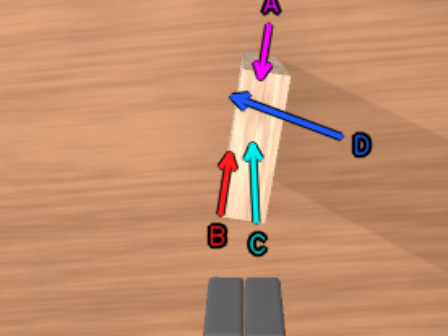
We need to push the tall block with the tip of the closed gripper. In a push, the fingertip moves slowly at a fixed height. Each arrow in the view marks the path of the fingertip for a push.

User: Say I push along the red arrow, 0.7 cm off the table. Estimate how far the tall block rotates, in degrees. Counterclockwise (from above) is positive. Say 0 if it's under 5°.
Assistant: 0
